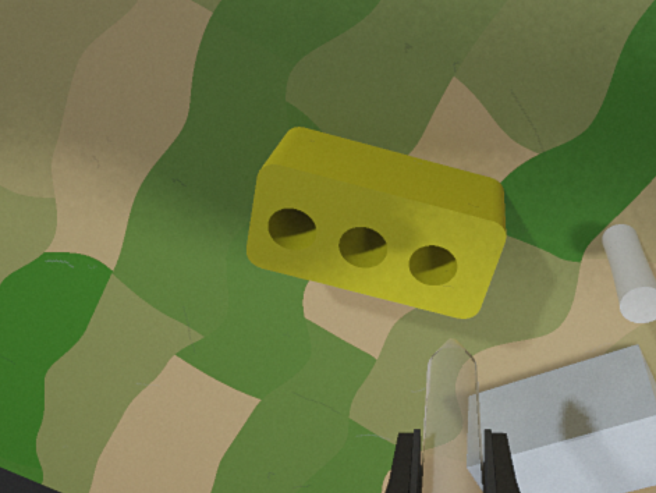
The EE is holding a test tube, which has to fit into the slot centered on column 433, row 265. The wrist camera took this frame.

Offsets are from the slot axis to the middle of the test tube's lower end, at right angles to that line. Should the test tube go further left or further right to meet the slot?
left
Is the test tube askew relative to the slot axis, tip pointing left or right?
Left
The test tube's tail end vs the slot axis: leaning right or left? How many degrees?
Right, 2 degrees
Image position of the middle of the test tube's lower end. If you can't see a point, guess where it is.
(452, 343)
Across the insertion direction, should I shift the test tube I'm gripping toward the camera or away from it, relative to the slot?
I should shift it away from the camera.
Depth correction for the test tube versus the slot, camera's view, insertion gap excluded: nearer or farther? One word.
farther
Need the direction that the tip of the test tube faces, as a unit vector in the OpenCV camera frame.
[0.02, -0.28, 0.96]
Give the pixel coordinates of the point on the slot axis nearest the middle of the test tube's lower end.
(419, 367)
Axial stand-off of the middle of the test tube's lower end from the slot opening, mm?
39.8 mm
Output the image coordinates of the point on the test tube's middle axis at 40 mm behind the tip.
(452, 481)
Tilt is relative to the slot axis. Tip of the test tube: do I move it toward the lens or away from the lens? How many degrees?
Toward the lens, 10°
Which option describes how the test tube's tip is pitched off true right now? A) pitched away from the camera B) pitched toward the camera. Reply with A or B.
A
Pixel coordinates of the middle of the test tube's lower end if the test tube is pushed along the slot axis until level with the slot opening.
(459, 244)
